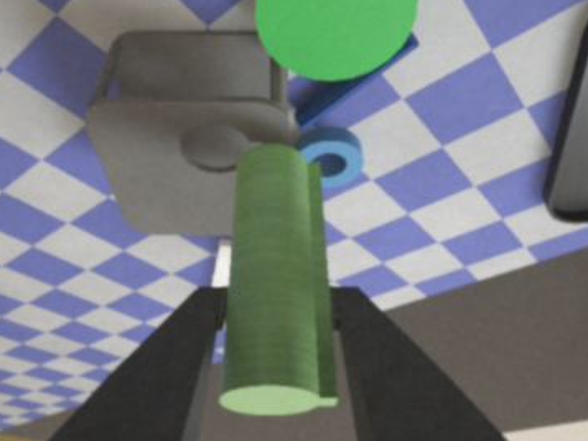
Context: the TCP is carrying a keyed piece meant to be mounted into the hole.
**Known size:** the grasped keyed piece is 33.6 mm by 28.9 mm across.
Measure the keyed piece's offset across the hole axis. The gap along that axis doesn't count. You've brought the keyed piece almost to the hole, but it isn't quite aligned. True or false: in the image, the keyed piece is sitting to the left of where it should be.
False
